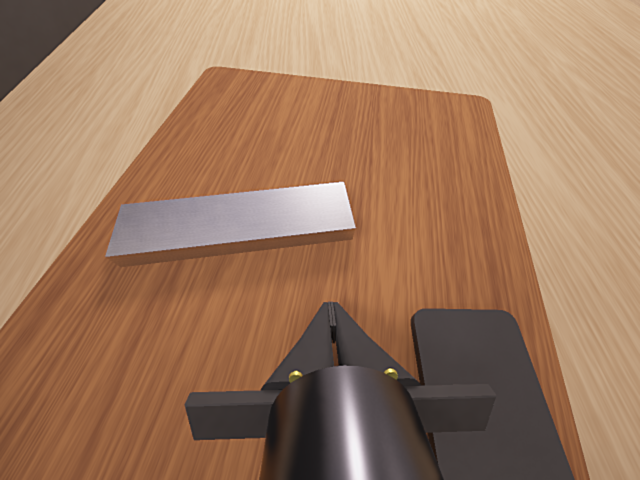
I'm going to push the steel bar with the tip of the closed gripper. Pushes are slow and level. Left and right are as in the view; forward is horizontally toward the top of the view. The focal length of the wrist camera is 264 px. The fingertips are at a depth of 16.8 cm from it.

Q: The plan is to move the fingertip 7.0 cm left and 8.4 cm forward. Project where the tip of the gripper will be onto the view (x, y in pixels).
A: (240, 204)

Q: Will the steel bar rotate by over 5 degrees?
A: Yes

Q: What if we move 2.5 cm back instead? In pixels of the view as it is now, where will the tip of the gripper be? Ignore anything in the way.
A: (331, 351)

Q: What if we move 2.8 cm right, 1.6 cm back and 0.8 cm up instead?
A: (379, 333)

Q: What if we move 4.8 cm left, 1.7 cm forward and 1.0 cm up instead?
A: (255, 278)
